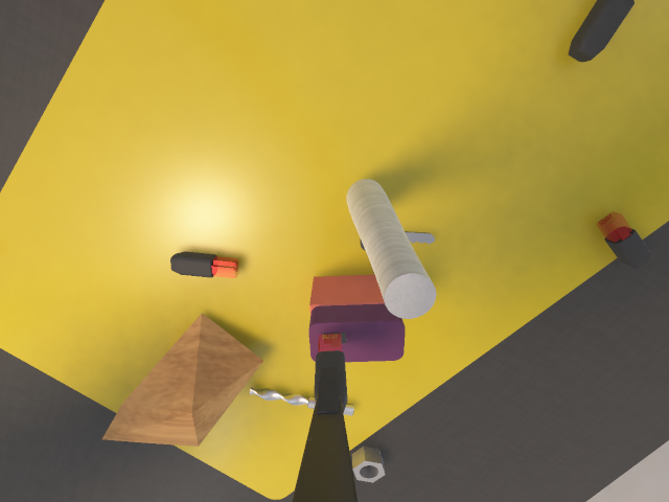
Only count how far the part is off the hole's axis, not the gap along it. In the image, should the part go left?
No

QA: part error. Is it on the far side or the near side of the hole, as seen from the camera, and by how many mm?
Near side, 1 mm

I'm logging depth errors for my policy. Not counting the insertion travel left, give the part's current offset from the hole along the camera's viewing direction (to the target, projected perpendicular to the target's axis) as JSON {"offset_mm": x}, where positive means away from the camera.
{"offset_mm": -1}

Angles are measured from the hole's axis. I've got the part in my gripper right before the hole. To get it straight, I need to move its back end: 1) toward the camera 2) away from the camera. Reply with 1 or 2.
1
